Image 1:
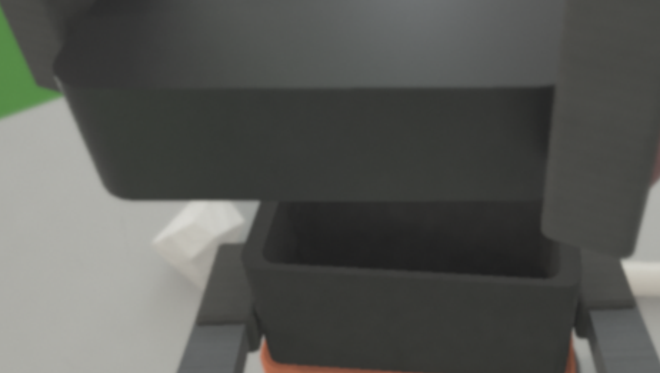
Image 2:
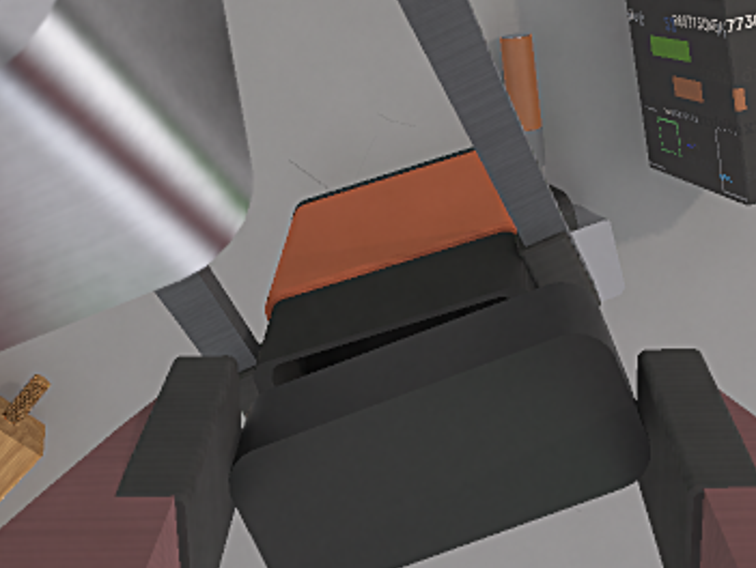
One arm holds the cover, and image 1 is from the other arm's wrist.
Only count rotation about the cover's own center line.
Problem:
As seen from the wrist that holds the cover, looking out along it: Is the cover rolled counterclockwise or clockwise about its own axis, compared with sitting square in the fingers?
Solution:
Counterclockwise
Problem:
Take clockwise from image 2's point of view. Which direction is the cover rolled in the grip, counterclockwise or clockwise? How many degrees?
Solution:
21° counterclockwise
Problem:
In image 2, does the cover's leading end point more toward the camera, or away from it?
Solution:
Away
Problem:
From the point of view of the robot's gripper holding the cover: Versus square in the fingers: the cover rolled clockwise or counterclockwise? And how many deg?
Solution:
21° counterclockwise
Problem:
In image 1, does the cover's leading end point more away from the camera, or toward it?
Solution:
Away
